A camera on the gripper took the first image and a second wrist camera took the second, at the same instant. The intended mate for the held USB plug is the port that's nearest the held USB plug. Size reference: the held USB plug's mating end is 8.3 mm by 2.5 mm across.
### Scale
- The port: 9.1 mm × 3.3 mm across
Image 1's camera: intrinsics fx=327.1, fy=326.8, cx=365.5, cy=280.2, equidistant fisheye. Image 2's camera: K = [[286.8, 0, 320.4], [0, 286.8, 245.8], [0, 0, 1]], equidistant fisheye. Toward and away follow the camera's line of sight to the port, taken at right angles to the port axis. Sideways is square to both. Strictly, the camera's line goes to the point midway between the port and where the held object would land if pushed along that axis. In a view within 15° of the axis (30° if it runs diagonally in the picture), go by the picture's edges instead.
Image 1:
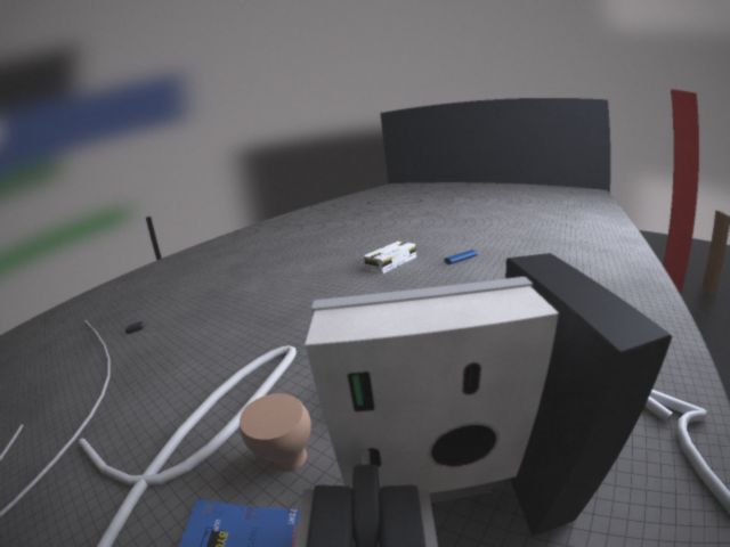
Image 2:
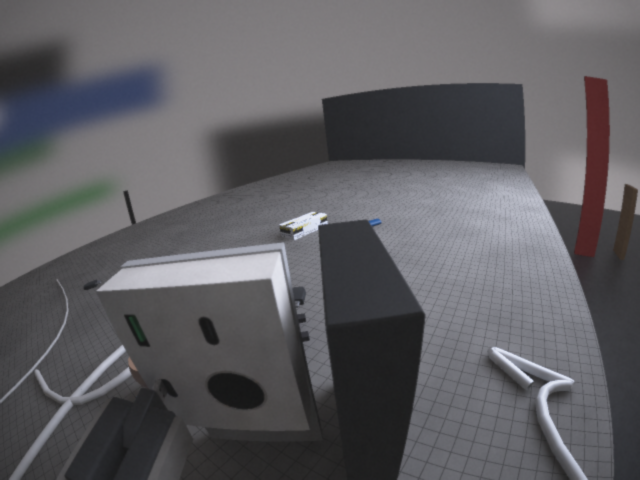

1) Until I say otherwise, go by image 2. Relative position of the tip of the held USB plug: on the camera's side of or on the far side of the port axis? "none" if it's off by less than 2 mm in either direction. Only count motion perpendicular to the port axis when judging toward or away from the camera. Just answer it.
none
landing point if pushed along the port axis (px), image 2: (162, 384)
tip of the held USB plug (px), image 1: (365, 456)
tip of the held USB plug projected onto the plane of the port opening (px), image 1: (365, 455)
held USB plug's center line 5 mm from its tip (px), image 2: (157, 395)
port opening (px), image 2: (169, 388)
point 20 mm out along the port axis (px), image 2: (148, 431)
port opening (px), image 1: (373, 458)
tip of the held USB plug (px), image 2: (162, 385)
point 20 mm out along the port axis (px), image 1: (374, 518)
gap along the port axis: 0.4 mm
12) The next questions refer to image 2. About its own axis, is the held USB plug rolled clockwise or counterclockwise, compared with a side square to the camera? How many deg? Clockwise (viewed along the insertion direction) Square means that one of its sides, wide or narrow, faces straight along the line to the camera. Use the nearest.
counterclockwise, 35 deg
